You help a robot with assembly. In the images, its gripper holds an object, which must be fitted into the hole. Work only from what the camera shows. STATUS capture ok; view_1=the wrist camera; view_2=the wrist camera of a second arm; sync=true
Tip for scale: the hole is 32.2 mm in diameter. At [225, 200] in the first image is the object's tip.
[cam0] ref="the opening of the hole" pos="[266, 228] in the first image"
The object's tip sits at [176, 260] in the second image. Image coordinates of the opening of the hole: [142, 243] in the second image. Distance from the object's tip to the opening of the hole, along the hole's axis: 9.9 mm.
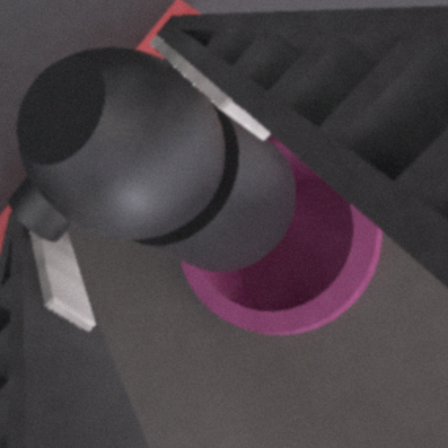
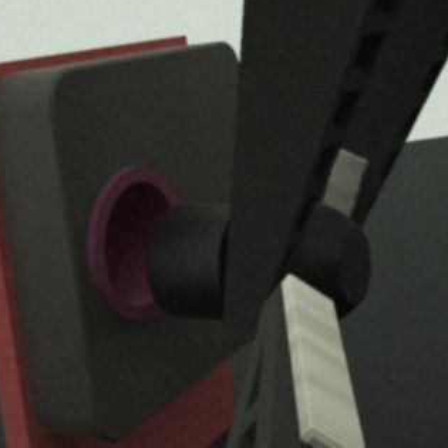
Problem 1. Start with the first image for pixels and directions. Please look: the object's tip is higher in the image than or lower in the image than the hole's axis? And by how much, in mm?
higher, 1.0 mm

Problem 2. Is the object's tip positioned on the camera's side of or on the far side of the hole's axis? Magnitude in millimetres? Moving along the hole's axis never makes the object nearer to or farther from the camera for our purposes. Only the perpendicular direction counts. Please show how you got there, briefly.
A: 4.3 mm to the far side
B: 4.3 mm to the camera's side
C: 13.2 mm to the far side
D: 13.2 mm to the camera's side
The first image: tip at [225, 200], hole at [266, 228]
The second image: tip at [176, 260], hole at [142, 243]
Let g be the gap along the axis, d the offset away from the first image's camera, and s the offset downward in the first image
s ≈ -1.0 mm
In the first image it looks 8.7 mm out along the axis: 0.5 g + 0.87 d + 0.01 s = 8.7
In the second image it looks 8.8 mm out along the axis: 0.81 g + 0.3 d + 0.5 s = 8.8
Solving: g = 9.9 mm, d = 4.3 mm
So: A
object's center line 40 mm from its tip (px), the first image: [97, 130]
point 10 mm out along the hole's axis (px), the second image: [174, 243]
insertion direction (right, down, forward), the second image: [-0.85, 0.06, 0.52]
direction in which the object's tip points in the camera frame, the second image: [-0.85, 0.06, 0.52]
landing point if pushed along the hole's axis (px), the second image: [145, 259]
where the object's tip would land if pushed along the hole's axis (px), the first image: [250, 214]
